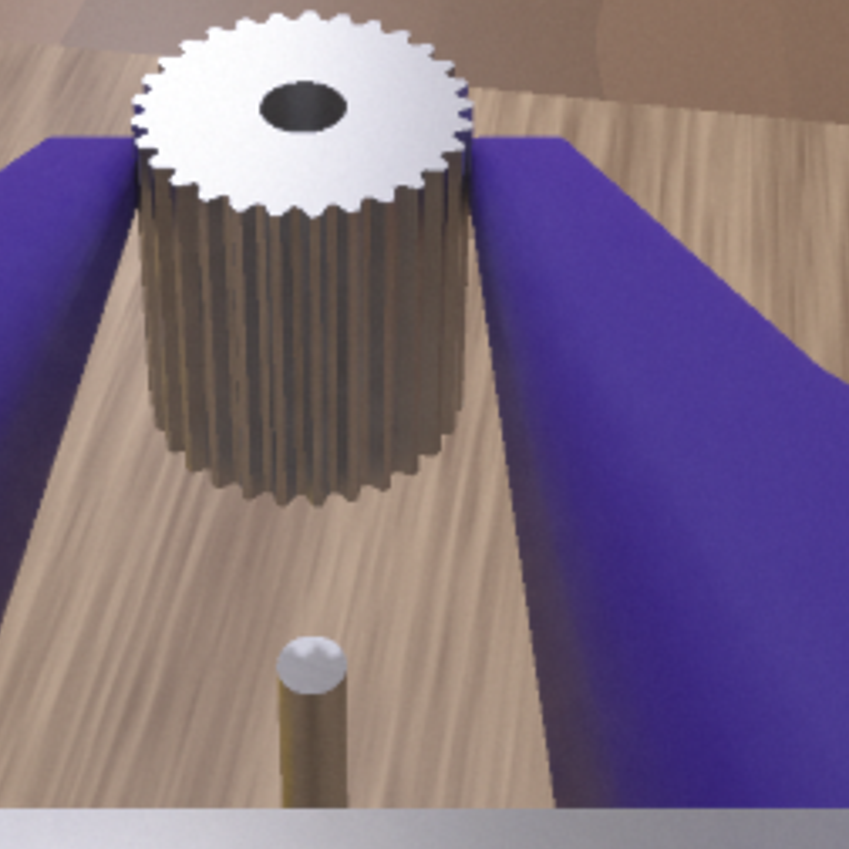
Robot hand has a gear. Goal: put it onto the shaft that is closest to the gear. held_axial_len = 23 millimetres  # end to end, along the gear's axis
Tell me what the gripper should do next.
It's lined up and straight, so push it straight on.
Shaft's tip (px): (311, 664)
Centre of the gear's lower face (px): (307, 386)
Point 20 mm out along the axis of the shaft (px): (307, 460)
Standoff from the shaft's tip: 26.7 mm
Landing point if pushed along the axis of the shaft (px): (312, 664)
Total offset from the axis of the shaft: 0.1 mm
